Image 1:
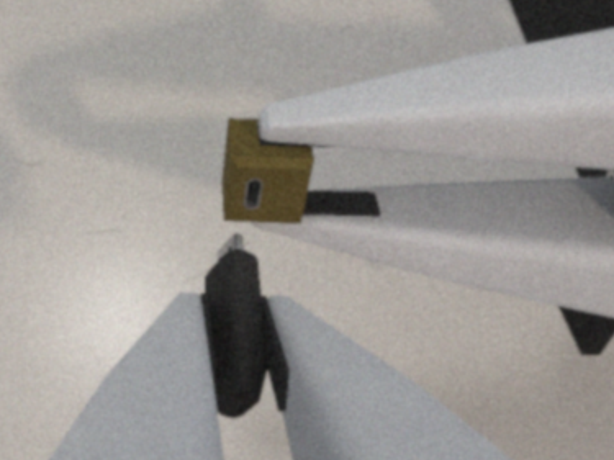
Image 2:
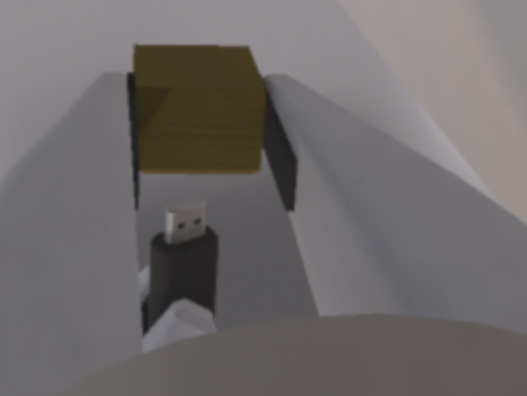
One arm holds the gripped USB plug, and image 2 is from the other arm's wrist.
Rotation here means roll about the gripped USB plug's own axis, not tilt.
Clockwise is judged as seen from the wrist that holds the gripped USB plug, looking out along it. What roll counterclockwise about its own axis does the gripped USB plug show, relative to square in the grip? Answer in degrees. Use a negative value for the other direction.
-28.1
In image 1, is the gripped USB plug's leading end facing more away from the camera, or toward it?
Away
